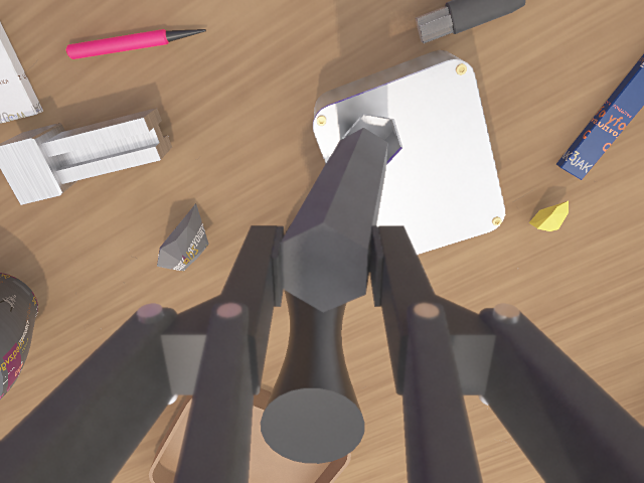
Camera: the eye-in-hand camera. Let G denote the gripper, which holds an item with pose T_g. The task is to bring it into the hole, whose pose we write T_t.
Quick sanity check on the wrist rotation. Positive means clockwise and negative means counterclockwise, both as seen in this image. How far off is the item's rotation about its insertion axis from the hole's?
20°
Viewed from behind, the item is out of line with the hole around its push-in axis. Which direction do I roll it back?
Counterclockwise
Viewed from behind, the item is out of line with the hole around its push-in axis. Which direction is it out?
Clockwise
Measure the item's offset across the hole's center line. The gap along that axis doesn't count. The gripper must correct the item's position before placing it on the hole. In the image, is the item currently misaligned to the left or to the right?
To the left
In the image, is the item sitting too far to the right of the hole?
No
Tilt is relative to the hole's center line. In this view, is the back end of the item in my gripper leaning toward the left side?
Yes
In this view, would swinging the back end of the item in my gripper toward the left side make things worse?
Yes
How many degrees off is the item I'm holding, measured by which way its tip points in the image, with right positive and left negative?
8°
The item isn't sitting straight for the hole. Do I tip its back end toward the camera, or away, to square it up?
Away
